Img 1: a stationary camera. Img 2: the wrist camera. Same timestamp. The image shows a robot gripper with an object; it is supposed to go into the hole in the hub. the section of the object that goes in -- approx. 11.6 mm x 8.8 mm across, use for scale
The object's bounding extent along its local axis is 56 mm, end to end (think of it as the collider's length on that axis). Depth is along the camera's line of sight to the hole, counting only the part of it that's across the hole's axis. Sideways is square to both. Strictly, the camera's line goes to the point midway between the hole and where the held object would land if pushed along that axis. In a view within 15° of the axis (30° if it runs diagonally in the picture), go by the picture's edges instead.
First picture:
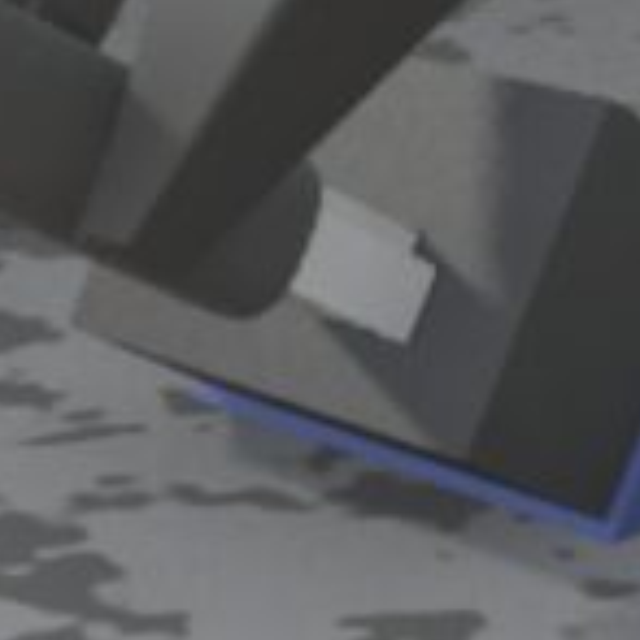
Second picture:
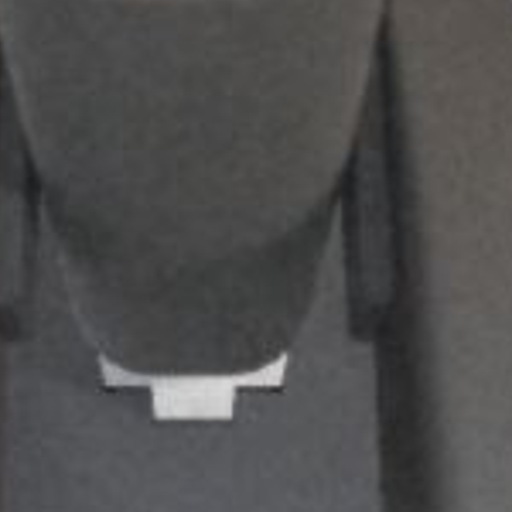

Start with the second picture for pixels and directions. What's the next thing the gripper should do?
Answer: It's lined up and straight, so push it straight in.
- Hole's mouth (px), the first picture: (376, 291)
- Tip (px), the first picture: (374, 292)
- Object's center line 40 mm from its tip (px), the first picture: (27, 125)
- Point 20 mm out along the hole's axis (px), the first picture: (211, 212)
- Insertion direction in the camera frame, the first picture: [0.71, 0.21, 0.67]
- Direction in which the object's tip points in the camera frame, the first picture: [0.71, 0.21, 0.67]
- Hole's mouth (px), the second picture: (193, 341)
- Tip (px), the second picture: (193, 339)
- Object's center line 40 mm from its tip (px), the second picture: (189, 56)
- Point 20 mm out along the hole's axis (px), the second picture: (192, 234)
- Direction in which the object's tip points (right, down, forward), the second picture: [0.02, 0.40, 0.92]
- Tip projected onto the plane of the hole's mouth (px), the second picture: (193, 339)
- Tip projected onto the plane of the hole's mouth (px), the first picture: (375, 292)
